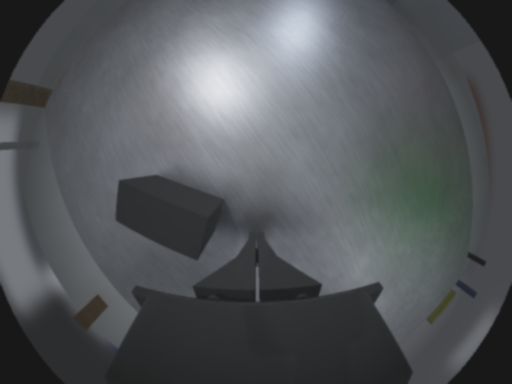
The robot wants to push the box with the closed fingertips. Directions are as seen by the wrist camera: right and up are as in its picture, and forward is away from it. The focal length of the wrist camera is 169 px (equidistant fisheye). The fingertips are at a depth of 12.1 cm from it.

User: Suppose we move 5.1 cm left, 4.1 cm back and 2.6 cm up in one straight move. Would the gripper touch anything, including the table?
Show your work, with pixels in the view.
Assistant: Path of the gripper's tip: (256, 241) to (161, 210)
Height above the table: 0.8 cm to 4.4 cm
After 2.5 cm, a finger hits the box at (201, 240).
Answer: Yes

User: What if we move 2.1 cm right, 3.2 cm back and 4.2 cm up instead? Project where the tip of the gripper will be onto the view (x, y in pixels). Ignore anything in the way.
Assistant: (296, 181)
